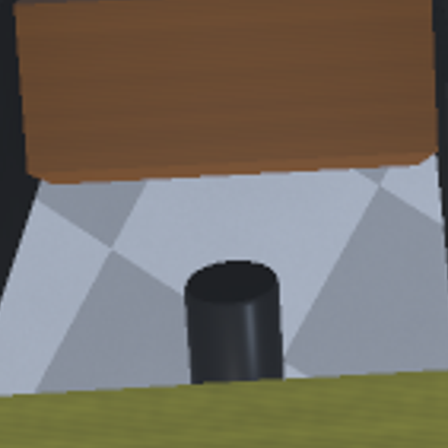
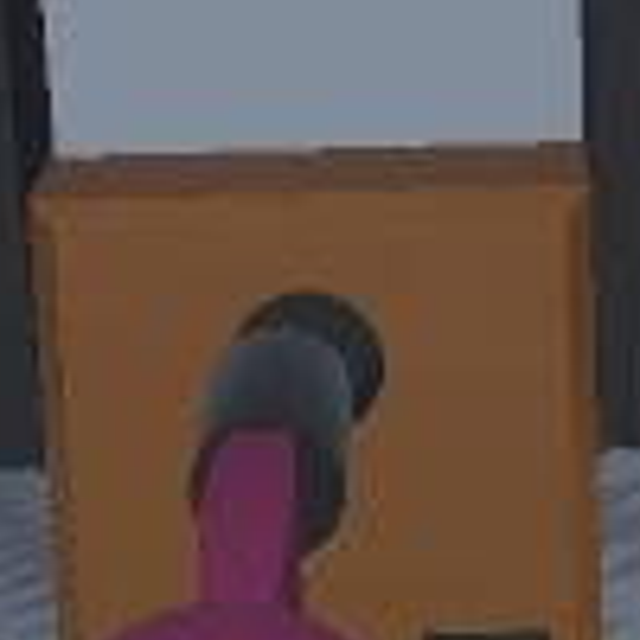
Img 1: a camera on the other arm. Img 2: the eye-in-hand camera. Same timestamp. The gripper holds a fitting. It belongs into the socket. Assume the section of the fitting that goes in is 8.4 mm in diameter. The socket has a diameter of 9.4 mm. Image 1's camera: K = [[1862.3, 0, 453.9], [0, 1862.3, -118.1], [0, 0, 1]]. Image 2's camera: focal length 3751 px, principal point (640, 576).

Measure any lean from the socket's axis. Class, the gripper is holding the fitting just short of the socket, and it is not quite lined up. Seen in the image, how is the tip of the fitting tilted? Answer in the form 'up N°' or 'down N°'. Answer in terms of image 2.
up 6°
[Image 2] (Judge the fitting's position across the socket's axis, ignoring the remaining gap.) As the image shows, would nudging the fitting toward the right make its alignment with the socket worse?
No
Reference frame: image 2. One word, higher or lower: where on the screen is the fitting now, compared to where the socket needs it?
higher
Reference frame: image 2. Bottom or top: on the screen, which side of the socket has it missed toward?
top
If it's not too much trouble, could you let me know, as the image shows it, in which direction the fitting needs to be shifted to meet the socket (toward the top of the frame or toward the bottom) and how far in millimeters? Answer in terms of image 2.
Toward the bottom of the frame, 1.5 mm
